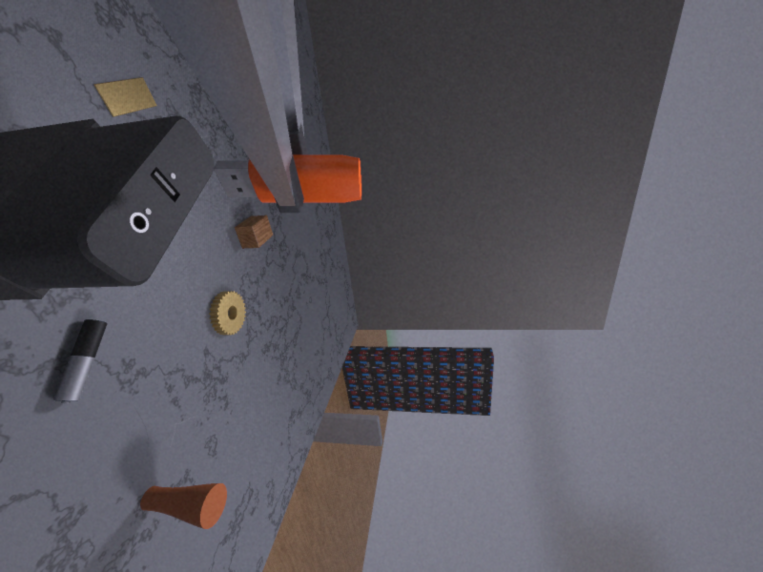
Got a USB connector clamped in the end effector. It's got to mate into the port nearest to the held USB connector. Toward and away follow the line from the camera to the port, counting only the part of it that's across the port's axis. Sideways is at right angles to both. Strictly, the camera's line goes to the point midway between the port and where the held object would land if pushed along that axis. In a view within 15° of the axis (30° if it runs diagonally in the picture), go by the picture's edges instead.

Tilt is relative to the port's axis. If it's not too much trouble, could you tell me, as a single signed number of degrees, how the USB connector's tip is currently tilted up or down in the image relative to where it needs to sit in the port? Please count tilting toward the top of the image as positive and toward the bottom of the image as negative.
+5°
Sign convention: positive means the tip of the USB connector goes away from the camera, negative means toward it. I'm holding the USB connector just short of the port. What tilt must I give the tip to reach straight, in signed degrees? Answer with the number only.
9
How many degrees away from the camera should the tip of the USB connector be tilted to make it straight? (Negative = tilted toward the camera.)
9°
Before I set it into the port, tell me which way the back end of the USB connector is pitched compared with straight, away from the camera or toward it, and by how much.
Away from the camera by 9°
